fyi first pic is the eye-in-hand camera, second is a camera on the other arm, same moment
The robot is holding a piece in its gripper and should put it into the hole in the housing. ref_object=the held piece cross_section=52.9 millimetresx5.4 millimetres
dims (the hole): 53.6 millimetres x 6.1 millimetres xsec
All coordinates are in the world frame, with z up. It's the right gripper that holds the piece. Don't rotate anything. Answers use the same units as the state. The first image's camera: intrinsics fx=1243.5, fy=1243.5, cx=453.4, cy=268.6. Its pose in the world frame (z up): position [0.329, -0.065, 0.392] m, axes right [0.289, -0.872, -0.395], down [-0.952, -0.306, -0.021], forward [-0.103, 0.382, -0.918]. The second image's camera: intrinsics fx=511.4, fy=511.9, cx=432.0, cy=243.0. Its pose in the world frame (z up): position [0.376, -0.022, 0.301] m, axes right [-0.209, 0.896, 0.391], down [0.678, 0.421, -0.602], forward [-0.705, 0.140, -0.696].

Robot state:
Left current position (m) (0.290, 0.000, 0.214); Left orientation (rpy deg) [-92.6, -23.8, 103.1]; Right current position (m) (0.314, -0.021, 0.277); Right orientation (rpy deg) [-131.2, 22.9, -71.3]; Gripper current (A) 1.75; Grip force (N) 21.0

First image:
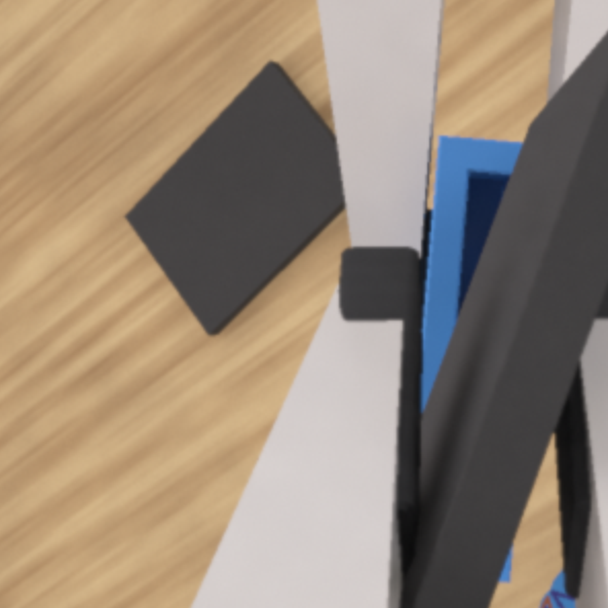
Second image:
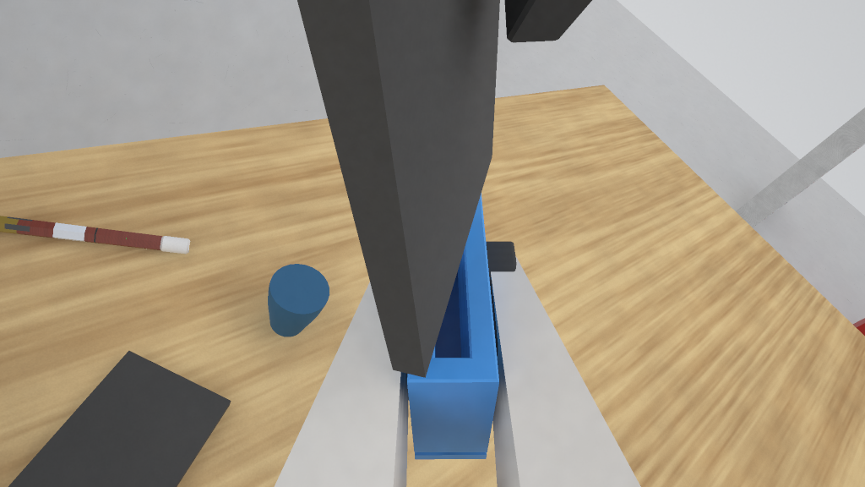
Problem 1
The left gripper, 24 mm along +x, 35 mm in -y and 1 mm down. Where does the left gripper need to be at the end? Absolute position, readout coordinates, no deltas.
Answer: (0.314, -0.035, 0.213)
